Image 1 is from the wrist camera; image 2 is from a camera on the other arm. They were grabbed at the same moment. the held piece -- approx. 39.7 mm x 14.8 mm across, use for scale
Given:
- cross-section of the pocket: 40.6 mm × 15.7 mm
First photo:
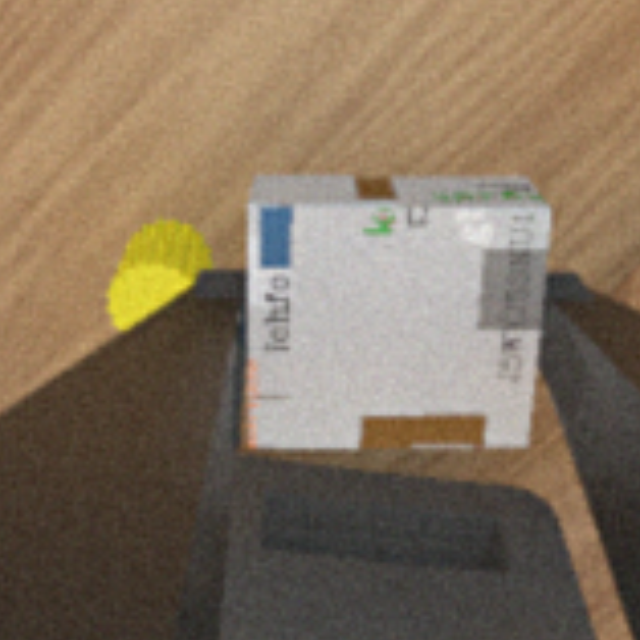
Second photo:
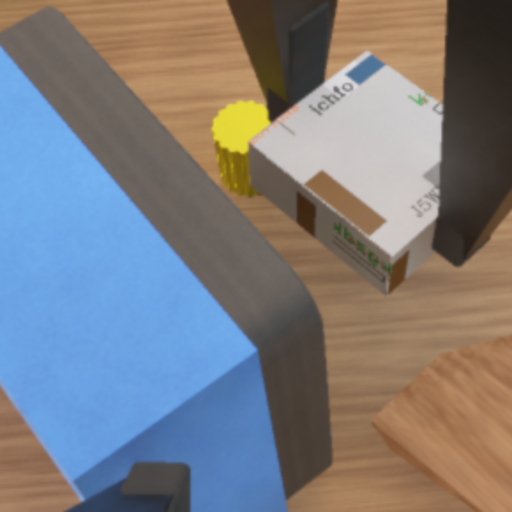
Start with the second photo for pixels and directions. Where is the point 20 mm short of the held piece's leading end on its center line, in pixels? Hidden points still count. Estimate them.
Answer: (382, 164)
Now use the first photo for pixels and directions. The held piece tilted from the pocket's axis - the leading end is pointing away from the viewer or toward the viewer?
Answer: Toward
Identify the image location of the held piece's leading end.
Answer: (385, 424)
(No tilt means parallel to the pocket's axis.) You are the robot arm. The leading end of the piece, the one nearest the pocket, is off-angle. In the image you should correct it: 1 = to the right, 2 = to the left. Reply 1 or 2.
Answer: 2
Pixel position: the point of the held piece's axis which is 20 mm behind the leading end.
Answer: (392, 300)
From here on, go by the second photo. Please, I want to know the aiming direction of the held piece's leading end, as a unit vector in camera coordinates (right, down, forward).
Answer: [-0.68, 0.59, -0.43]
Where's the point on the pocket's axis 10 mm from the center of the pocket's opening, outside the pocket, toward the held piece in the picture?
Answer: (272, 294)
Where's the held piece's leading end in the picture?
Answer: (316, 218)
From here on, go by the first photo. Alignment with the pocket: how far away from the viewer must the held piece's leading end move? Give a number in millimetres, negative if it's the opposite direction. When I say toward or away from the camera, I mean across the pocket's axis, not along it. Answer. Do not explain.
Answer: 7
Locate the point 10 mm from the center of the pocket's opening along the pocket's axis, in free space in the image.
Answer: (397, 486)
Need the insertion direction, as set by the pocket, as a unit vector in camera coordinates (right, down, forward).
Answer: [-0.16, 0.96, 0.25]
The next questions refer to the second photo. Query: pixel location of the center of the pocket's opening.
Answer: (232, 322)
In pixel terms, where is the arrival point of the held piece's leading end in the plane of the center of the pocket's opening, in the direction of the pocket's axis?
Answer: (213, 288)
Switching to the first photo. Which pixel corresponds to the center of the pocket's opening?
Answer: (384, 532)
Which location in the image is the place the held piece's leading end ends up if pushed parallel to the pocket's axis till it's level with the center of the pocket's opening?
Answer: (353, 553)
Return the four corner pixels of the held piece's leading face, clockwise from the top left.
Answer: (252, 399), (508, 399), (526, 446), (248, 447)
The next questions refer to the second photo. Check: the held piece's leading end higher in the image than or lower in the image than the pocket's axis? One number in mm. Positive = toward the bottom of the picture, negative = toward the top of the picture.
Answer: -8
